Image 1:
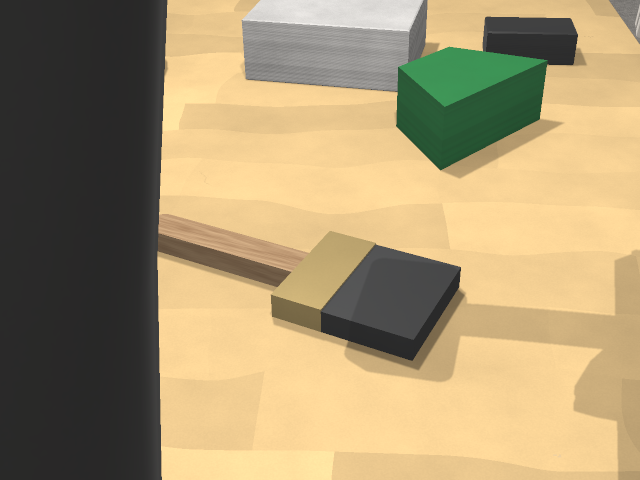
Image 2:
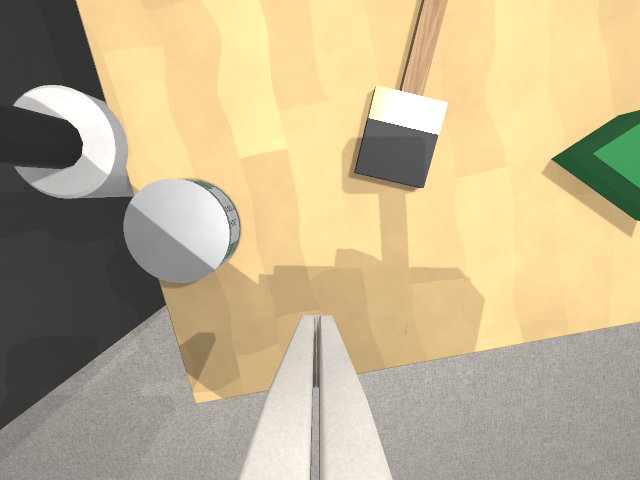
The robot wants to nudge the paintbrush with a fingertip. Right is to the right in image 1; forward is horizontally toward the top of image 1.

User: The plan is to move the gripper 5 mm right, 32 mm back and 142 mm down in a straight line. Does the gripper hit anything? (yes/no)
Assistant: no
